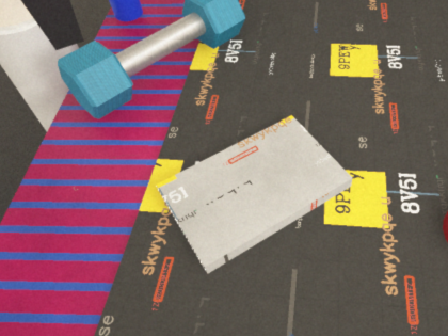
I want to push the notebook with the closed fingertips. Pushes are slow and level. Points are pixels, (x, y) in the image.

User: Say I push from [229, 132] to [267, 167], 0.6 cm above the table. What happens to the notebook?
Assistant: It slides, and turns clockwise by about 15° (seen from above).
